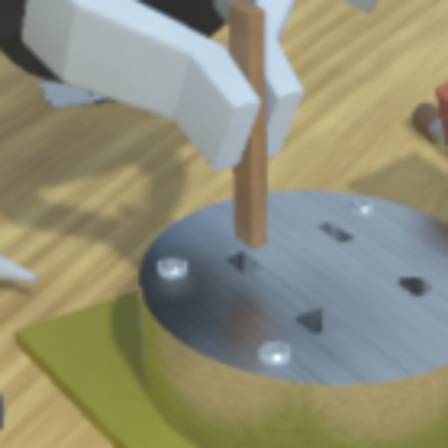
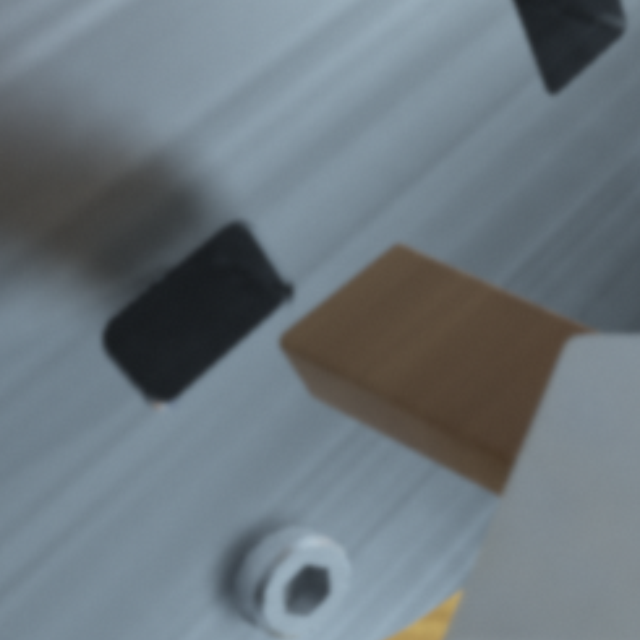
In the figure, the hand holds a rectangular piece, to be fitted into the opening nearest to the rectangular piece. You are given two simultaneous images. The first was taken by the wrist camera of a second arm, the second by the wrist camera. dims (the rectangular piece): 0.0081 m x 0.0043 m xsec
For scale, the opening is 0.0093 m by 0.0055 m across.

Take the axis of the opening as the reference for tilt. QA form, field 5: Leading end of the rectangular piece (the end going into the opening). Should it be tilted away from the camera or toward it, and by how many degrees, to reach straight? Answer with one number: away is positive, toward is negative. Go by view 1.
2.4°
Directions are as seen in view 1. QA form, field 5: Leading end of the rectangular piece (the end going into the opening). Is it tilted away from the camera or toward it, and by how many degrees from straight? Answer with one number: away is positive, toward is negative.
-2.4°
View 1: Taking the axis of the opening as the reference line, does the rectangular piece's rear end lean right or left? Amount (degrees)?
1.9° left
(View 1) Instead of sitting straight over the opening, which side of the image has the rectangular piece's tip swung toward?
Right
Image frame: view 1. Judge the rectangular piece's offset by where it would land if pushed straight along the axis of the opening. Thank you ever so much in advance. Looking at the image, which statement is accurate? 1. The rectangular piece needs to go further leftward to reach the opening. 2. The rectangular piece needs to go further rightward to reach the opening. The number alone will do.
1
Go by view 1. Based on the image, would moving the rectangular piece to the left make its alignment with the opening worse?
No
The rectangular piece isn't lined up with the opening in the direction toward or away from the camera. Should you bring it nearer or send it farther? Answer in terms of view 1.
Farther
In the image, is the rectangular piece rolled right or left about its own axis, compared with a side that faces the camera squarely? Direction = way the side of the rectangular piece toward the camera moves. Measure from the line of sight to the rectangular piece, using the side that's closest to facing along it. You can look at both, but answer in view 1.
Right
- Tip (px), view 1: (251, 241)
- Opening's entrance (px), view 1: (243, 262)
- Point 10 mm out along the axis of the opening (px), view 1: (243, 224)
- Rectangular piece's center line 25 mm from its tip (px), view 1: (249, 137)
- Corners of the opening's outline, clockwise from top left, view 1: (222, 257), (241, 250), (263, 268), (244, 274)
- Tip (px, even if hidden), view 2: (353, 318)
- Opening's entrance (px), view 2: (204, 315)
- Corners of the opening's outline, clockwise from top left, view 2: (97, 336), (244, 216), (297, 297), (164, 414)
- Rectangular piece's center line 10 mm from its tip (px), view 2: (498, 389)
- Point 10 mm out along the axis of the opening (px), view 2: (346, 377)
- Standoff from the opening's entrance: 7.2 mm
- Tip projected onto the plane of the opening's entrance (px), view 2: (253, 276)
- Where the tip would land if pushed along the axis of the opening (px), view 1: (250, 268)
